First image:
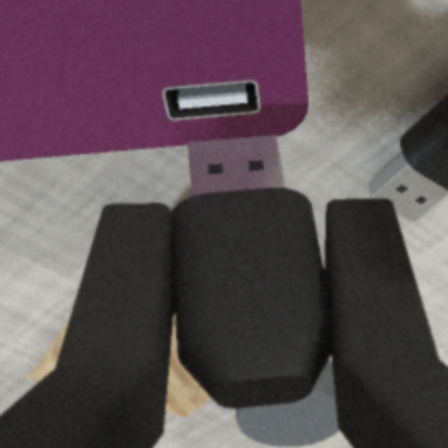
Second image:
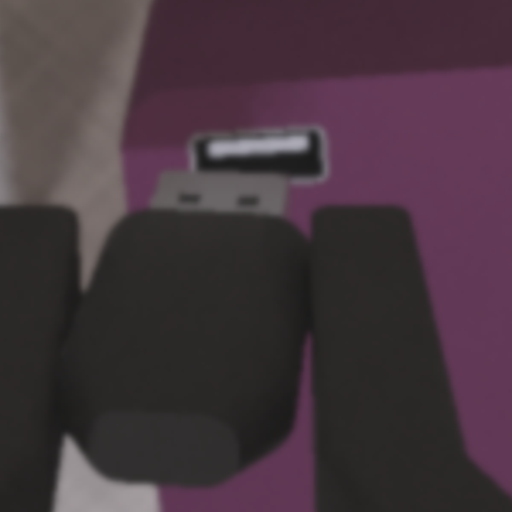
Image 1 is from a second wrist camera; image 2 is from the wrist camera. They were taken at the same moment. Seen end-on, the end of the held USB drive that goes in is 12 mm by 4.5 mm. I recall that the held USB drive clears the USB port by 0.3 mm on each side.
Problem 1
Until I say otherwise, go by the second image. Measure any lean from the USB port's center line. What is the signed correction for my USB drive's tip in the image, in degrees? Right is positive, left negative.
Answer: -5°
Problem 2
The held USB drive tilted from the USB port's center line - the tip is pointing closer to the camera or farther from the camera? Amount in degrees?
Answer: 1° farther
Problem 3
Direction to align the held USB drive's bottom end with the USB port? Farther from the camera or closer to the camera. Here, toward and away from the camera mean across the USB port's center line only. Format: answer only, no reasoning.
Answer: farther
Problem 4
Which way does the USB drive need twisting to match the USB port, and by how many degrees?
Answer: Counterclockwise, 5°
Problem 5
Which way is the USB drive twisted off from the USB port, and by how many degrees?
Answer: Clockwise, 5°
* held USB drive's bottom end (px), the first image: [232, 150]
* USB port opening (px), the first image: [211, 100]
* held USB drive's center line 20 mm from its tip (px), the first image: [246, 262]
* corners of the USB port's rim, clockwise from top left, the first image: [163, 89], [254, 81], [258, 110], [170, 118]
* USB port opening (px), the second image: [258, 157]
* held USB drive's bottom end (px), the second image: [226, 193]
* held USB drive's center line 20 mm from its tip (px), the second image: [197, 307]
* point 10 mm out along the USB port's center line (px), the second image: [256, 207]
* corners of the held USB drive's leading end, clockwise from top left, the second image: [161, 168], [290, 174], [290, 218], [162, 213]
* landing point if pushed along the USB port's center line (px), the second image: [229, 148]
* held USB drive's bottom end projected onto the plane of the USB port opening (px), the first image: [232, 105]
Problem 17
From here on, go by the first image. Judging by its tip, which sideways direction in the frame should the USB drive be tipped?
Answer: Right
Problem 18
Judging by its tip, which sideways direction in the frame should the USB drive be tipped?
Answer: Right
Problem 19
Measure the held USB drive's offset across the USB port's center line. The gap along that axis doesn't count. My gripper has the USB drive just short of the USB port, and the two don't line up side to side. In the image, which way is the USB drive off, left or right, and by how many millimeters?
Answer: Right, 3 mm
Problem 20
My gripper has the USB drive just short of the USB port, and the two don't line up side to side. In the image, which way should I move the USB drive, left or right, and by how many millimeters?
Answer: Left, 3 mm
